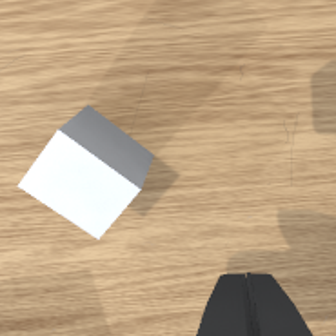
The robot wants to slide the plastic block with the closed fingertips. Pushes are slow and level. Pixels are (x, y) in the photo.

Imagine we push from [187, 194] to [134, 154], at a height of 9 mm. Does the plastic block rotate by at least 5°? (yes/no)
yes
